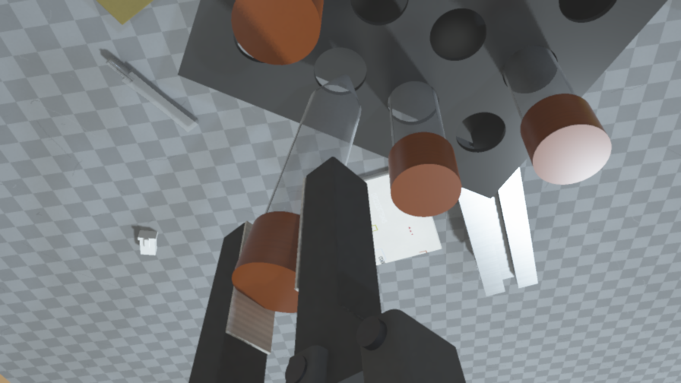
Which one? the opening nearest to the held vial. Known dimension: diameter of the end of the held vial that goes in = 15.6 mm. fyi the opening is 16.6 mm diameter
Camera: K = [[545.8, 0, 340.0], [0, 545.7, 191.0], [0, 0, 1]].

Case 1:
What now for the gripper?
Tilt the held vial's rear end 10° right and 6° toward the camera, pivoting on its leading end. Shift the held vial 1 mm left and 1 mm toward the camera. Then guide it straight in.

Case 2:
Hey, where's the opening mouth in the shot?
(340, 72)

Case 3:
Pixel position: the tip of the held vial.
(344, 79)

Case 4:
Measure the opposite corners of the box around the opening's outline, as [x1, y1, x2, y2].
[313, 47, 366, 95]

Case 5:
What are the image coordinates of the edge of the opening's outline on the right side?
(366, 73)

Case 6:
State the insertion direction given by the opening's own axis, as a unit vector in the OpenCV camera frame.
[0.02, -0.66, 0.75]

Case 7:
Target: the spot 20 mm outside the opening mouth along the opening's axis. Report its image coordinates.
(338, 107)

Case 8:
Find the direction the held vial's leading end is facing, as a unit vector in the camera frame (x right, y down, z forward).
[0.20, -0.72, 0.67]

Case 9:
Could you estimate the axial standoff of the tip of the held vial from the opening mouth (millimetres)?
2

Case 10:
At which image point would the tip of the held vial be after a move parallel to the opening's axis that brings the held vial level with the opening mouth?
(344, 75)
